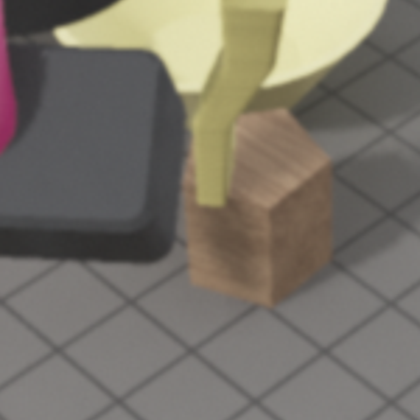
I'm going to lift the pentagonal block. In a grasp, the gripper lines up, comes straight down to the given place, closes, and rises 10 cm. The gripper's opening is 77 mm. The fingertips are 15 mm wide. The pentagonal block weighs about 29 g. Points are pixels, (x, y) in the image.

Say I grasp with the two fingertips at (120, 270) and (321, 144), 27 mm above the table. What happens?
It's held firmly, and lifts cleanly.
